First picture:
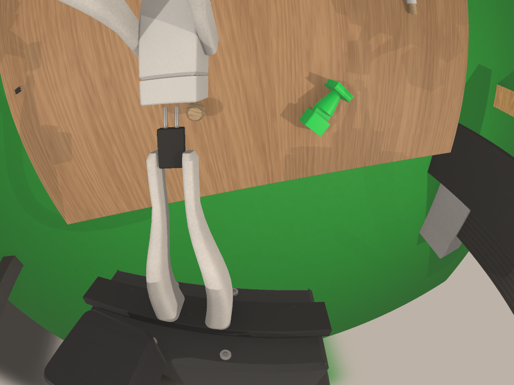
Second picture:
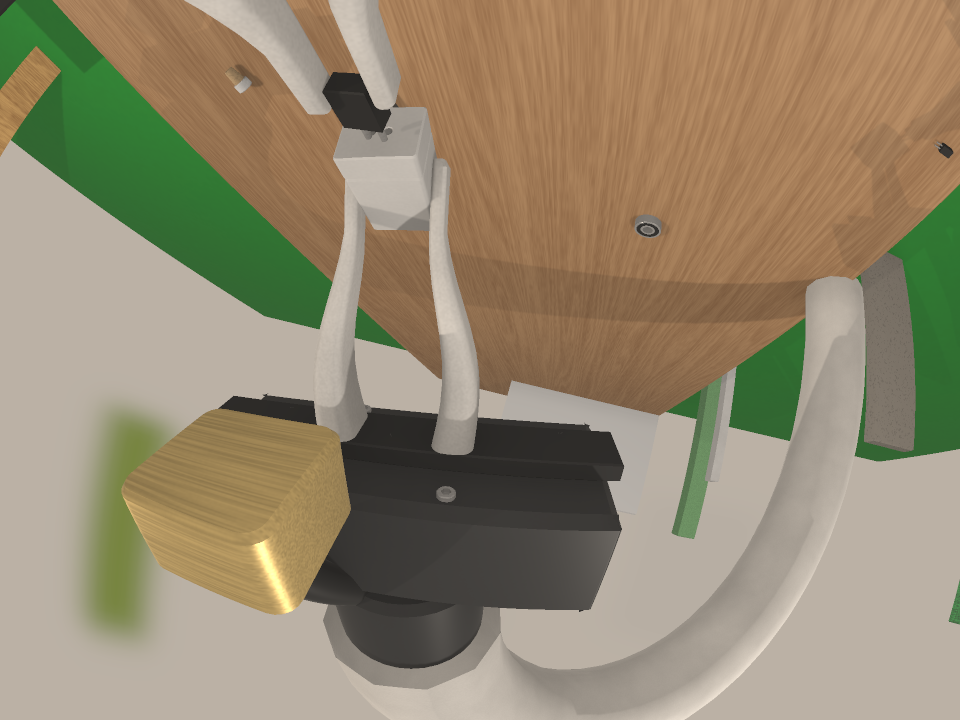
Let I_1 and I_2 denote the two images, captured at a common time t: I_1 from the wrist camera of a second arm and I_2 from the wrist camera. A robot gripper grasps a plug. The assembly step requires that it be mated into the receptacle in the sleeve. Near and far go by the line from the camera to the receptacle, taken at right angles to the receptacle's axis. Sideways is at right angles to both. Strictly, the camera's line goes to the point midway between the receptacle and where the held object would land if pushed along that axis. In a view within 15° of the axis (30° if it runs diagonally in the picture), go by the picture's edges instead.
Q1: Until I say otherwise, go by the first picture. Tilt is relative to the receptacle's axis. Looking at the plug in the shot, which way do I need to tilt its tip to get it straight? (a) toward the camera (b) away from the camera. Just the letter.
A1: a
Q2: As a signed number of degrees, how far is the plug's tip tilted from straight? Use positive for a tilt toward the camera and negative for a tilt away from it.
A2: -7°
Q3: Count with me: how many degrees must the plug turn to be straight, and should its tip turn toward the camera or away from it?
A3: 7 degrees, toward the camera.
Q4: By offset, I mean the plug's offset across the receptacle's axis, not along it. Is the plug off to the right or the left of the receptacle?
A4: It's off to the left.
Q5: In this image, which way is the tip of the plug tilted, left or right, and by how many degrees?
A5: Right, 3 degrees
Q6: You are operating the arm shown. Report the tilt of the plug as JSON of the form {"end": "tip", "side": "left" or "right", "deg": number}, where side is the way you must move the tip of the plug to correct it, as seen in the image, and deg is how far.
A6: {"end": "tip", "side": "left", "deg": 3}
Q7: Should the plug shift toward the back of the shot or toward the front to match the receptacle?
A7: Toward the back
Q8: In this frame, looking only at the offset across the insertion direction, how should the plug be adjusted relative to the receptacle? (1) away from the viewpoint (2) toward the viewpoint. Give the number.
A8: 1
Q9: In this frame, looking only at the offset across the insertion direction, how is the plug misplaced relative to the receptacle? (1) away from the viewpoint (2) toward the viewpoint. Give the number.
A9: 2
